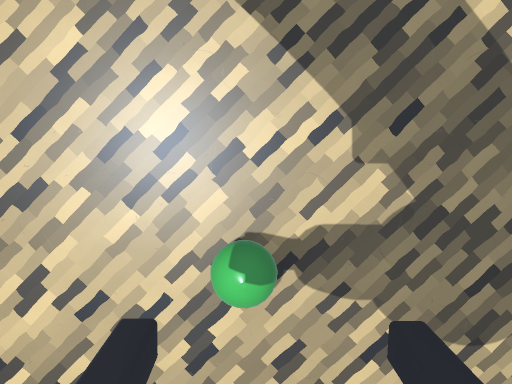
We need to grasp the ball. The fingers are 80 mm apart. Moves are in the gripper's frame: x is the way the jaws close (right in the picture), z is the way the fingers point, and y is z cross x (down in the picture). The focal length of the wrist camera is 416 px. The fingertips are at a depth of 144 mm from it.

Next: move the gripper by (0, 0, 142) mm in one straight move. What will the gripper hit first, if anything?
Nothing

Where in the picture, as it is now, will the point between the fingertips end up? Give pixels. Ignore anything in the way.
(260, 240)

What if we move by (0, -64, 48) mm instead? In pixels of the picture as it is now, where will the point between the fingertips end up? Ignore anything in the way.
(270, 150)

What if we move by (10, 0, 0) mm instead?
(301, 339)

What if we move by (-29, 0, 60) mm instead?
(207, 281)

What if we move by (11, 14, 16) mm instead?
(298, 354)

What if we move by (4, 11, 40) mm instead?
(276, 320)

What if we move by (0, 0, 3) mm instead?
(272, 336)
